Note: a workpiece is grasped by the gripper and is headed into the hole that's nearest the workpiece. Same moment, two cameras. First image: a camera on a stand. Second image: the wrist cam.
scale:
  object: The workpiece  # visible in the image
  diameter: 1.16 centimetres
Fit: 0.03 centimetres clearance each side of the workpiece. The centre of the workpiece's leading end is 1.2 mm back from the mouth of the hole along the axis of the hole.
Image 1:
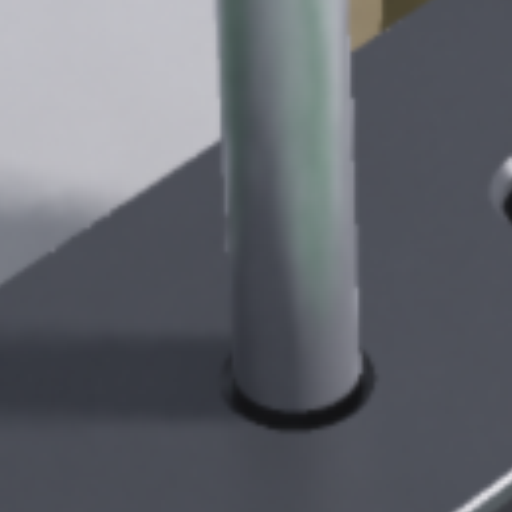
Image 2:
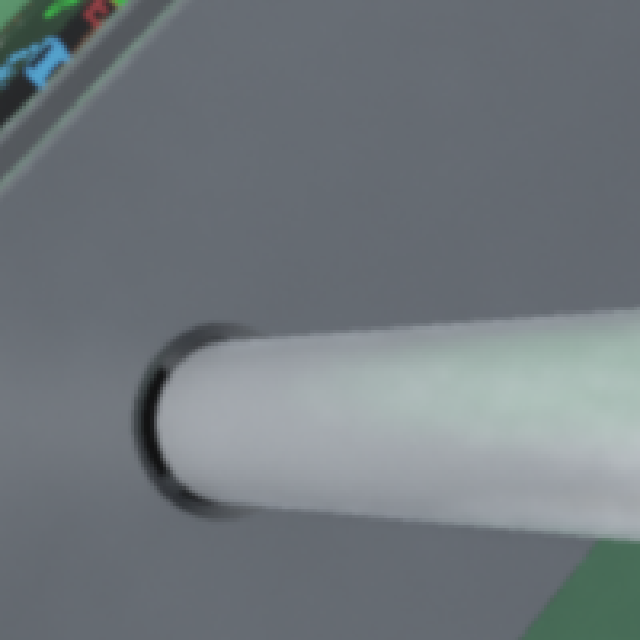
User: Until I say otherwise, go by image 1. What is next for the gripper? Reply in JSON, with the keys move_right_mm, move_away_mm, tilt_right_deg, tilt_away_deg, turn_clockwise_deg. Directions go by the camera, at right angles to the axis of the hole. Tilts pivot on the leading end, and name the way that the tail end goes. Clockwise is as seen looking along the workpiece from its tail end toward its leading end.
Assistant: {"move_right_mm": 0.0, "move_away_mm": 0.0, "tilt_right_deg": 0, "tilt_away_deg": 0, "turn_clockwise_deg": 0}
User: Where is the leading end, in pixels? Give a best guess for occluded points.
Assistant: [296, 369]
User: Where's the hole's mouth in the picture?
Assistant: [297, 379]
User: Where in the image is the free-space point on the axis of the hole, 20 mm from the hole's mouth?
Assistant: [290, 212]
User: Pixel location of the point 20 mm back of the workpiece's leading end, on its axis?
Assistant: [289, 201]
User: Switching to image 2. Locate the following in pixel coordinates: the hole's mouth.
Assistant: [223, 421]
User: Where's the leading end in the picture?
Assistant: [230, 422]
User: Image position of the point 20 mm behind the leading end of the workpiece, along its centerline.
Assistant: [373, 423]
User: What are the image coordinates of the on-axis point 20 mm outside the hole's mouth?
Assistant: [364, 422]
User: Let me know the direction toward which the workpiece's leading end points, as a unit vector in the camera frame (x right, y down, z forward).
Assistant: [-0.37, 0.00, 0.93]
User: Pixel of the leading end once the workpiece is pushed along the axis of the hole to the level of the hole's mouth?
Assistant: [223, 422]
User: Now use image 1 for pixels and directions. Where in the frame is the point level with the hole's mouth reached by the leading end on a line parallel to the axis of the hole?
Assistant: [297, 378]
